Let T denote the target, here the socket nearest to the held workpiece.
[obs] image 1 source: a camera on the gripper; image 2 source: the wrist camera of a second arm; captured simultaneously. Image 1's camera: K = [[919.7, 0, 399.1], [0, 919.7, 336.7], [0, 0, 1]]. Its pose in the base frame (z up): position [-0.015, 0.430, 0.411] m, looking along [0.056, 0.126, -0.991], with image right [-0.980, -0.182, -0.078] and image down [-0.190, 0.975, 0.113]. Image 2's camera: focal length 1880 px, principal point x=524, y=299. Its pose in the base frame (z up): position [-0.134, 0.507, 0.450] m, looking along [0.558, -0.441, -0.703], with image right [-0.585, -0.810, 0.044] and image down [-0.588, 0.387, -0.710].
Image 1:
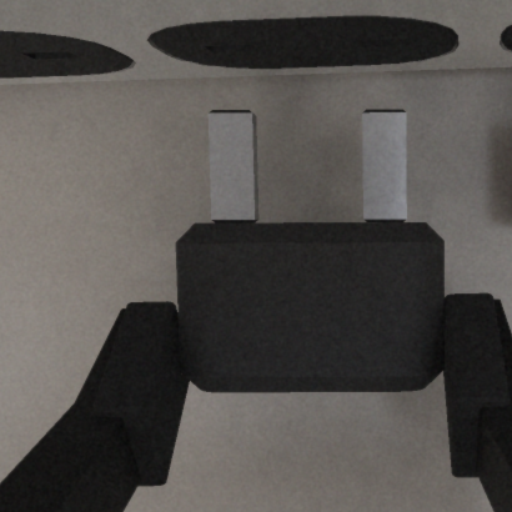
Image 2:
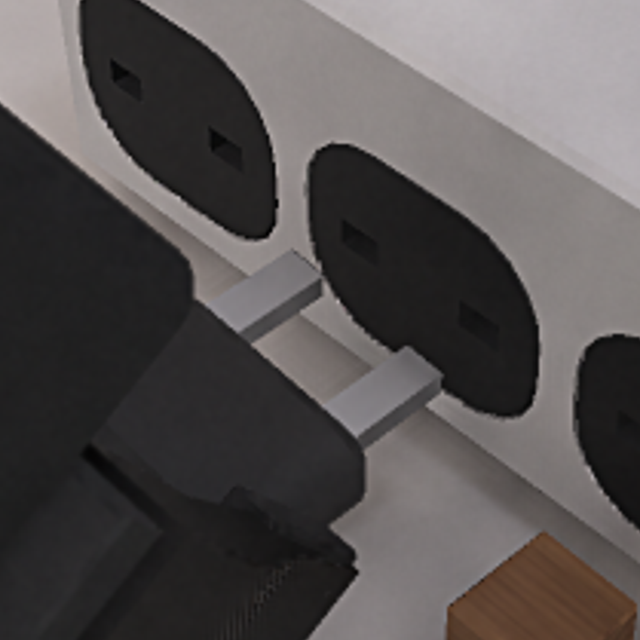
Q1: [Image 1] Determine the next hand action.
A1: Roll the held workpiece 5 degrees counterclockwise, as seen from its rear end. Then slide it straight in.

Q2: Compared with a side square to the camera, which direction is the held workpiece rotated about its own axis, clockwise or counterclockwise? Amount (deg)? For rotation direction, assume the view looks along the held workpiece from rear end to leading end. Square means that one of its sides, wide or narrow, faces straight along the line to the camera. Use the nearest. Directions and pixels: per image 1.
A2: 5 degrees counterclockwise

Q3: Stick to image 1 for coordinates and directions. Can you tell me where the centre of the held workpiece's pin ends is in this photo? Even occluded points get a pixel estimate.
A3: x=308, y=110

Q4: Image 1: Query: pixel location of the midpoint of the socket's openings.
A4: x=307, y=46

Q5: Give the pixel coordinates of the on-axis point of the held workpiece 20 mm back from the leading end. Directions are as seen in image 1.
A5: x=310, y=249

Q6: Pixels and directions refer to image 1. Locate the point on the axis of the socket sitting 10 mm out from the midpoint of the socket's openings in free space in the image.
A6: x=309, y=117

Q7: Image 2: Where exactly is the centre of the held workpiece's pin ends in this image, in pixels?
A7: x=367, y=318

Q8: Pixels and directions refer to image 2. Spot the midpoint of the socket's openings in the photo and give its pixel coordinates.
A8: x=417, y=283

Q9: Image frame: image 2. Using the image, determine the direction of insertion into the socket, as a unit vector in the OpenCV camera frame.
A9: [0.67, -0.50, 0.55]

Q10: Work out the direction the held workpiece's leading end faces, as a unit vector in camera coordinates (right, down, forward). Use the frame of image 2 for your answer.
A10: [0.69, -0.50, 0.52]

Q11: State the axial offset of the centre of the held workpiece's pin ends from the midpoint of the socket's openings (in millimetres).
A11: 9.1

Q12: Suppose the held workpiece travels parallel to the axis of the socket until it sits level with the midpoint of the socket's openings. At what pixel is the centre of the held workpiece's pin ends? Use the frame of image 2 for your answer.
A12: x=416, y=283

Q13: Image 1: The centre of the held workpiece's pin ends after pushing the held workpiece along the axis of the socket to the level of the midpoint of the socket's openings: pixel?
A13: x=306, y=46
